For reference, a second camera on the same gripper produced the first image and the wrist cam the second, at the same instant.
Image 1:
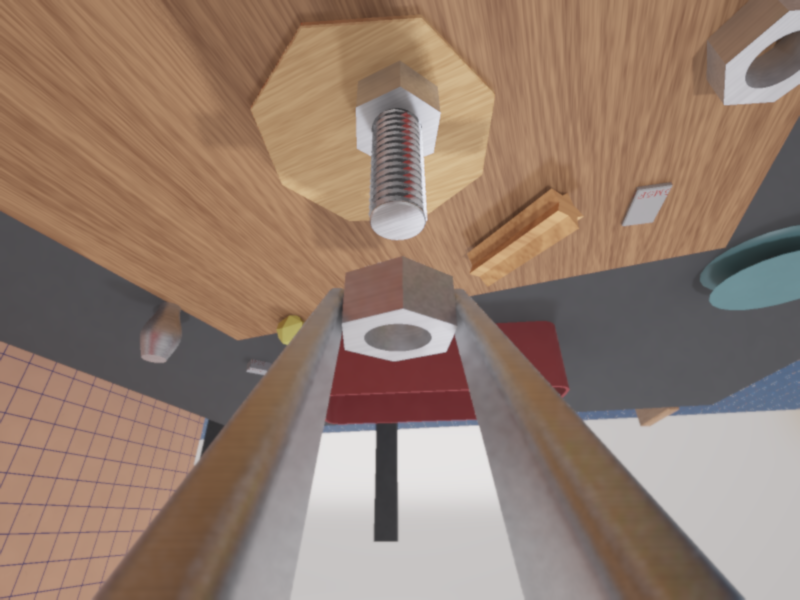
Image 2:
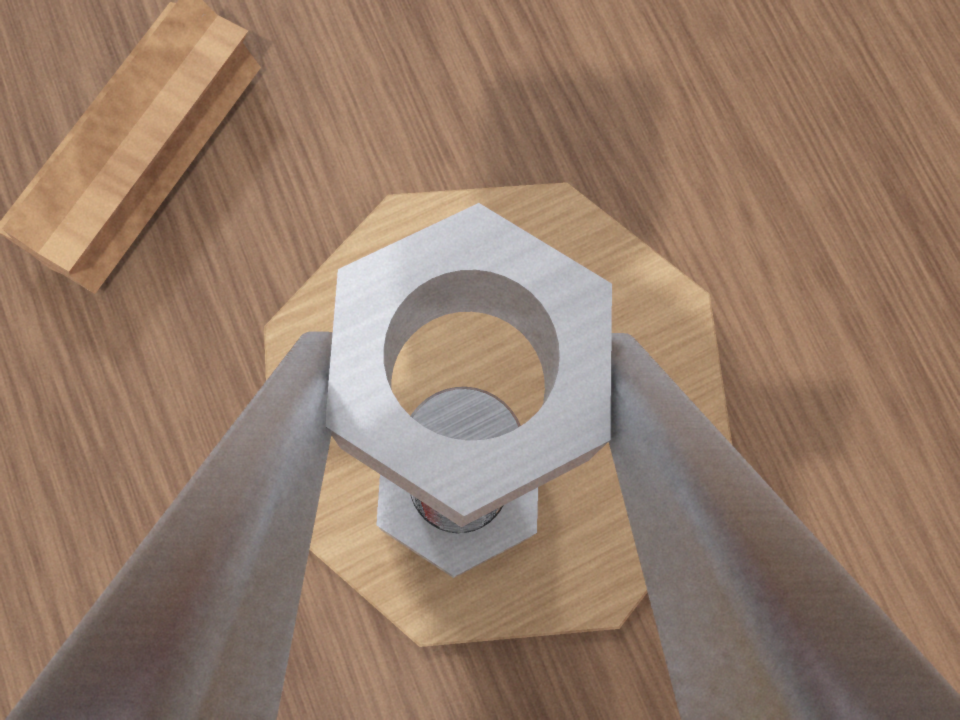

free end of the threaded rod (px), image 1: [397, 222]
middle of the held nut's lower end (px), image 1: [397, 289]
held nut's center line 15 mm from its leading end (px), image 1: [397, 332]
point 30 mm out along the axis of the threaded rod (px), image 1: [398, 299]
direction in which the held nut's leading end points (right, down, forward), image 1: [-0.01, -0.87, 0.50]
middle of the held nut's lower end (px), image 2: [468, 385]
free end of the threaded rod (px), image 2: [463, 446]
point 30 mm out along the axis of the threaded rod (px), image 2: [468, 409]
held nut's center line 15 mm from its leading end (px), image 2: [471, 357]
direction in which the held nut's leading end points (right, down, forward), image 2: [-0.03, 0.24, 0.97]
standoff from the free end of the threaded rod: 23.8 mm
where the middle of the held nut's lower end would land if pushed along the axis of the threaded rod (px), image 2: [464, 418]
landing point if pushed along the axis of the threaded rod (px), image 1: [397, 231]
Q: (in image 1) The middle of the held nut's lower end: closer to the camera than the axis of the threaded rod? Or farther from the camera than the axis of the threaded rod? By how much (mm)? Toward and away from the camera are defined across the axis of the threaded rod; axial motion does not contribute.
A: farther, 4.4 mm
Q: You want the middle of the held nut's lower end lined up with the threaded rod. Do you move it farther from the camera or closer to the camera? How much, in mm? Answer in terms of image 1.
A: closer, 4.4 mm
